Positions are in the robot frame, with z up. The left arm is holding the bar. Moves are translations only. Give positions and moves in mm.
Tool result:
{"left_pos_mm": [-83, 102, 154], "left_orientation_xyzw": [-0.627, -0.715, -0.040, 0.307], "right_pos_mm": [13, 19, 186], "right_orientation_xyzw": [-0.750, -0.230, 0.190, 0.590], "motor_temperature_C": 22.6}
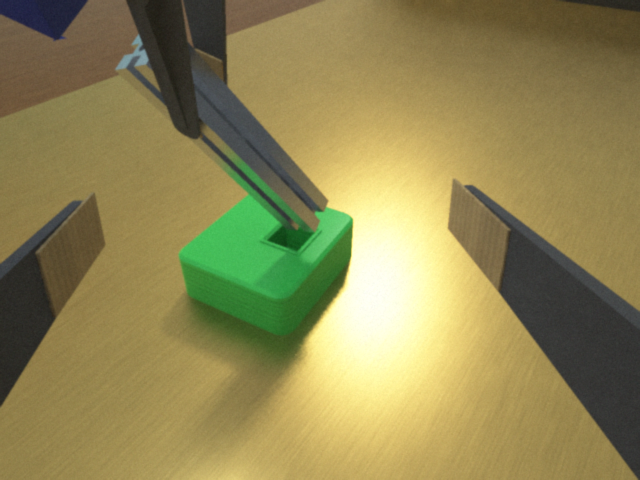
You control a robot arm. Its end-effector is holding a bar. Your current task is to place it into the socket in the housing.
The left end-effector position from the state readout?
[-83, 102, 154]
